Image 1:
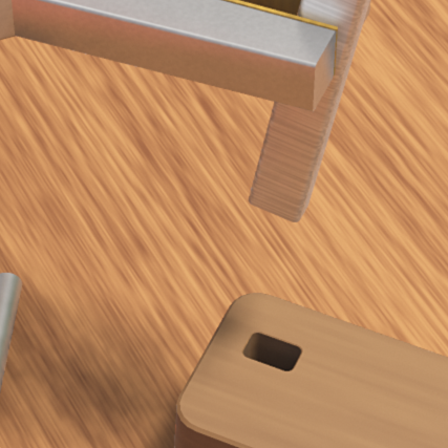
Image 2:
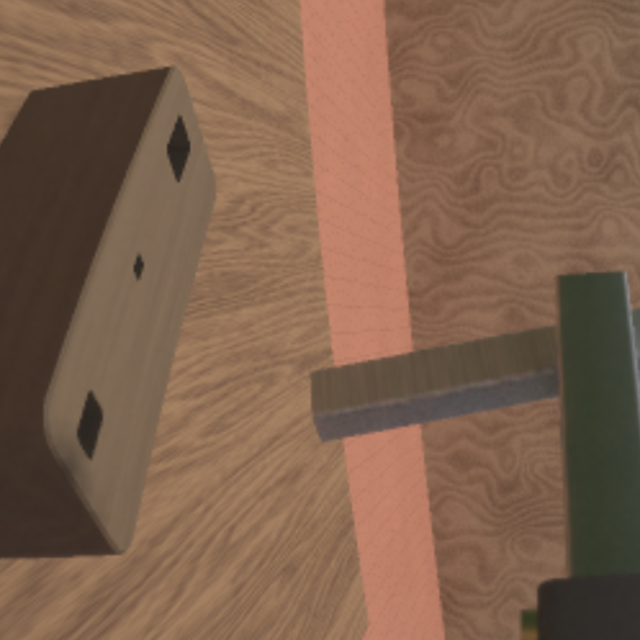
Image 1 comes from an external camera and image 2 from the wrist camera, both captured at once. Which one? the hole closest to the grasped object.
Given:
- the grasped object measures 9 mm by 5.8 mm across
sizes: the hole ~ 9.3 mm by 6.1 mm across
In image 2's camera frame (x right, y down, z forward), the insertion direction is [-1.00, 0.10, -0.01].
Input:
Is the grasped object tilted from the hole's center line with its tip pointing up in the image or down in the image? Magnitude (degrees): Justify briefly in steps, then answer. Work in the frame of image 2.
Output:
Tip at [316, 406]
30 mm back along its center line: [536, 364]
If it were straight, that would be at [540, 386]
The difference has a component of 22.1 px up in the image
At about 7.57 px/mm, that's 22.1 / 7.57 = 2.9 mm
Its back end leans asin(2.9 / 30) = 6° that way, so its tip points down in the image
Answer: 6° down
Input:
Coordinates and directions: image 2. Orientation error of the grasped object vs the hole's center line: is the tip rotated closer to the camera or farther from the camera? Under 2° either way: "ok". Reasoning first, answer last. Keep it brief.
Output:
If it were straight, the grasped object would be seen about 77° from end-on
It's seen about 81° from end-on
Its back end leans 81 - 77 = 4° farther from the camera, so its tip points closer to the camera
Answer: Closer
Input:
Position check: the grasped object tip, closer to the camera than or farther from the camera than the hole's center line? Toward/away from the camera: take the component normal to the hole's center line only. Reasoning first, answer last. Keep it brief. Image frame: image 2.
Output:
Image 2: tip at [316, 406], hole at [91, 424]
Image 1: tip at [278, 201], hole at [272, 351]
Let g be the gap along the axis, d the offset away from image 2's camera, and s the offset downward in image 2
s ≈ 0.1 mm
In image 2 it looks 30.1 mm out along the axis: 0.91 g + 0.42 d = 30.1
In image 1 it looks 24.0 mm out along the axis: 0.63 g - 0.7 d - 0.33 s = 24.0
Solving: g = 34.6 mm, d = -3.2 mm
Answer: Closer
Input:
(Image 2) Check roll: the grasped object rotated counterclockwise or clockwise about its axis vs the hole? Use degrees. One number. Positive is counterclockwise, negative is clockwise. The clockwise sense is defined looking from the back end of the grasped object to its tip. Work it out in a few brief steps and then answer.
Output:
Across its tip, its midline runs from [315, 382] to [317, 432]
Matched to the hole, that would run from [315, 382] to [317, 432]
So it's rolled about 0°
Answer: 0
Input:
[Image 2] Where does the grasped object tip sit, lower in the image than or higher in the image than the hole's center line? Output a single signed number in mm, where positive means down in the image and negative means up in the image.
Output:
0.1
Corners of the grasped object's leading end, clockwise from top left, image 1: [259, 178], [310, 200], [297, 224], [245, 202]
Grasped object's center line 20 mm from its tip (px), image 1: [302, 117]
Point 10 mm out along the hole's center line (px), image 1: [276, 314]
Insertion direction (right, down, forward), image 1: [0.01, 0.67, 0.74]
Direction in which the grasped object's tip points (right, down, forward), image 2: [-0.98, 0.19, -0.08]
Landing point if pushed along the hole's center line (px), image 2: [82, 426]
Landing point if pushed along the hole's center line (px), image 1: [265, 337]
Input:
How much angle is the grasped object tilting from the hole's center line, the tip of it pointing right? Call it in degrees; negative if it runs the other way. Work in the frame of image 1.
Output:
-7
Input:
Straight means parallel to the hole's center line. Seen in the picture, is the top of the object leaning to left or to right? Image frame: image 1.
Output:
right
